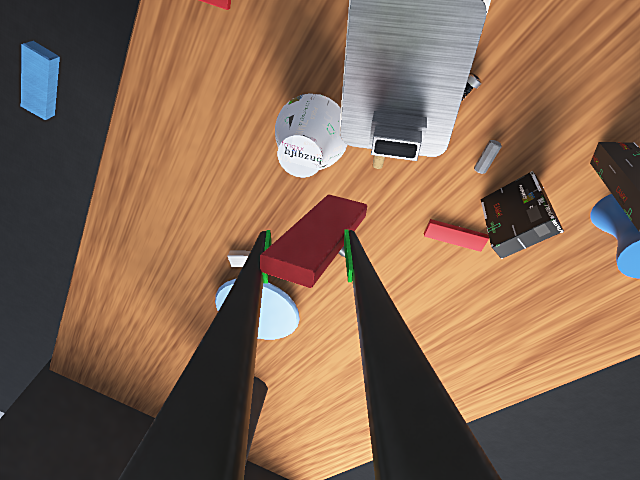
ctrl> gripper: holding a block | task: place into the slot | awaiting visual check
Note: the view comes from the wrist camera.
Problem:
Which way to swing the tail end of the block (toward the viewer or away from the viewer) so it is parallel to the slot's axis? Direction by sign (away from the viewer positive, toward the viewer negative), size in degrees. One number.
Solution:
+15
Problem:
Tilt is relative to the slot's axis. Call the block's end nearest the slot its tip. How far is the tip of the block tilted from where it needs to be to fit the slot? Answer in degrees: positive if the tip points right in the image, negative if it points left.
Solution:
+12°
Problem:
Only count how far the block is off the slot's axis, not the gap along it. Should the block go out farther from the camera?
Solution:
No
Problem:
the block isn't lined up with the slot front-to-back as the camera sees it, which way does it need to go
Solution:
forward, toward the camera
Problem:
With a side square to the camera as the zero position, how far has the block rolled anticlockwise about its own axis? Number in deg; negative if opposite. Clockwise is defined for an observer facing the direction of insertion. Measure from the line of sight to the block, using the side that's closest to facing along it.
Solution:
+31
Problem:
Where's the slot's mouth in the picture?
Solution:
(395, 149)
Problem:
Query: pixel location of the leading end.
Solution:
(346, 206)
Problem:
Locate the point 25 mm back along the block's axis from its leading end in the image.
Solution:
(325, 228)
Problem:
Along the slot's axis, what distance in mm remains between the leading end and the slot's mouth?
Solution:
31.8 mm
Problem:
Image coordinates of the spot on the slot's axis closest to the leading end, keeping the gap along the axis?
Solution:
(390, 188)
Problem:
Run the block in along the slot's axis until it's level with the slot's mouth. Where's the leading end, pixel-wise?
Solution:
(355, 167)
